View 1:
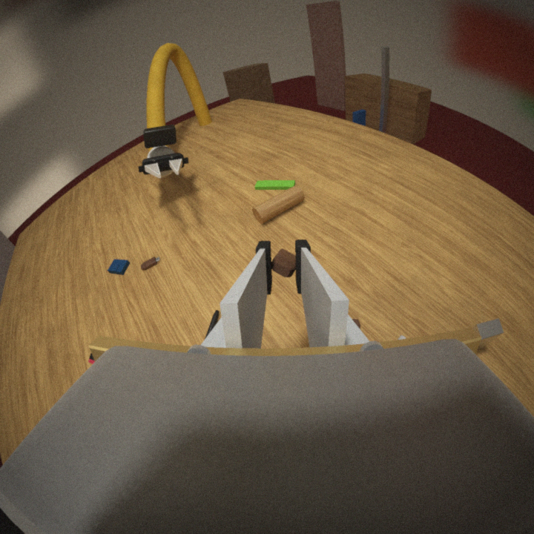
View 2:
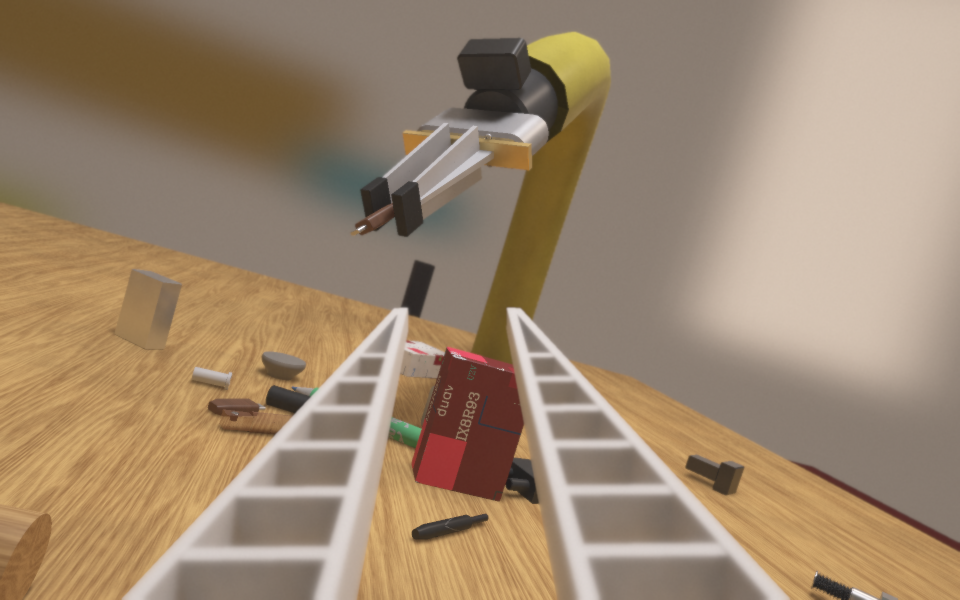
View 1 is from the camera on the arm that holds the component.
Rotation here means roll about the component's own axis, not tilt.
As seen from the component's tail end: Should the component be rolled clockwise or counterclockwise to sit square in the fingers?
Counterclockwise
